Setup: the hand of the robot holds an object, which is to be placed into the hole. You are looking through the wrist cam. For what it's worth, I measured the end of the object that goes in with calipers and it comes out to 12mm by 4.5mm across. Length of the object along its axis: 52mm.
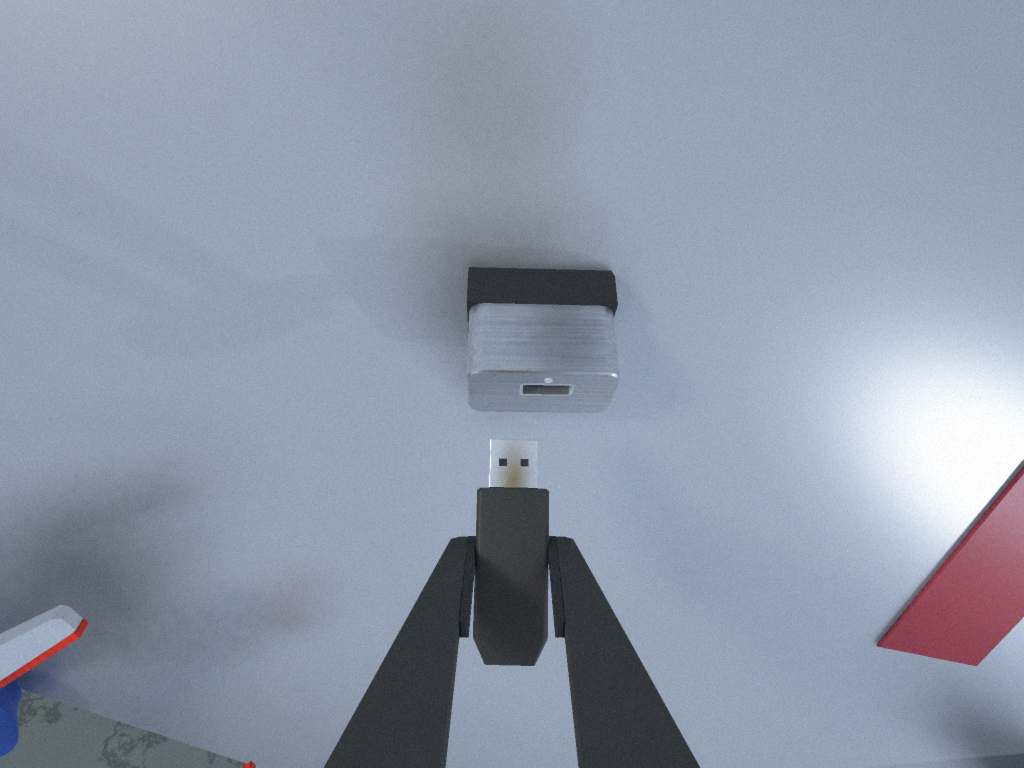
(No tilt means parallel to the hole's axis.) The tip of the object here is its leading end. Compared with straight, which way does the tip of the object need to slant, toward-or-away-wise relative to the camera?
Away from the camera
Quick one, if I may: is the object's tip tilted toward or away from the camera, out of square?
Toward
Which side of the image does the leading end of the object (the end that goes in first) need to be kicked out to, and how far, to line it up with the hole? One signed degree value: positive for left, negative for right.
2°
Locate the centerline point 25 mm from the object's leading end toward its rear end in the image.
(512, 542)
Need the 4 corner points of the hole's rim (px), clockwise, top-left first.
(523, 384), (571, 385), (569, 394), (522, 393)
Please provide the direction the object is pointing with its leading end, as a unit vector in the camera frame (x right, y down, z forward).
[0.02, -0.99, 0.16]
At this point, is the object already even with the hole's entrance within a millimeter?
no
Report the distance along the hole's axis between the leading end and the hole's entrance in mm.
13.2 mm
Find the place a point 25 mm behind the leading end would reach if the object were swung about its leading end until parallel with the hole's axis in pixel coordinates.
(514, 540)
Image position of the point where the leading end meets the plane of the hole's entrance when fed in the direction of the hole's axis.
(514, 393)
